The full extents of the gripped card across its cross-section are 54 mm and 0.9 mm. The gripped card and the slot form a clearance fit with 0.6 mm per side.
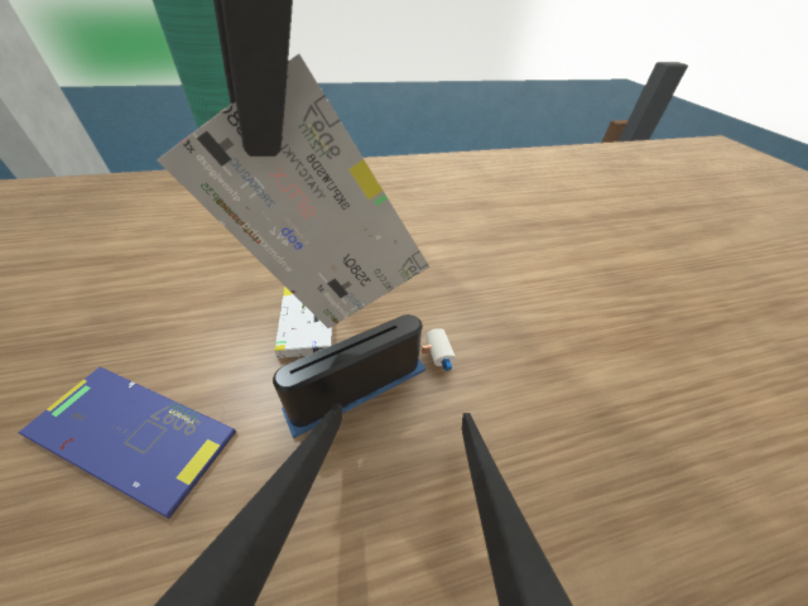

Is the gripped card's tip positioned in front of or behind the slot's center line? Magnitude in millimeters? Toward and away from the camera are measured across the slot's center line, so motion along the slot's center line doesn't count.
7.9 mm behind
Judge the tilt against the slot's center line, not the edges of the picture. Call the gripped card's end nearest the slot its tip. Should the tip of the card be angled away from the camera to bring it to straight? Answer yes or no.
yes
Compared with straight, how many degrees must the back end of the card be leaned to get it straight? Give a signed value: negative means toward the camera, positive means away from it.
-8°
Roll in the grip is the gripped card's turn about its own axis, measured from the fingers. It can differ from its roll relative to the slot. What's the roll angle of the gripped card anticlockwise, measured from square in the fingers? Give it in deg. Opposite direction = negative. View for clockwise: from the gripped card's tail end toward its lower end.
-5
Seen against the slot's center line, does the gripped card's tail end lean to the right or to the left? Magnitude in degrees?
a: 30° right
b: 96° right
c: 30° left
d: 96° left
c
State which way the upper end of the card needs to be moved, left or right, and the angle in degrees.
Right, 30 degrees
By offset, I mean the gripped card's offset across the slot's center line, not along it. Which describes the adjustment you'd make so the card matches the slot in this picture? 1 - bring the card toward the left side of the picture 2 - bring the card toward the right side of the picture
1
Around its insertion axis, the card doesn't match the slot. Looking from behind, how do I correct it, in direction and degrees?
Counter-clockwise by 16°
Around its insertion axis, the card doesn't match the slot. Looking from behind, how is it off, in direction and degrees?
Clockwise by 16°
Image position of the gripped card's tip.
(377, 298)
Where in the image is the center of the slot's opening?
(347, 348)
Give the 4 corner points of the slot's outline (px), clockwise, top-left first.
(289, 370), (395, 325), (397, 327), (291, 374)
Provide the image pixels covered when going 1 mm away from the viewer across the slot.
1.7
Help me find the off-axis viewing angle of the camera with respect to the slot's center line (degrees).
37
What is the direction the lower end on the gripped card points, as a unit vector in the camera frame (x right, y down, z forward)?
[0.48, 0.65, 0.59]
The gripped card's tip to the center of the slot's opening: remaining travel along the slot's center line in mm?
24.0 mm
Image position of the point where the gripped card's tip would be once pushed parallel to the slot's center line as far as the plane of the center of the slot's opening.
(378, 332)
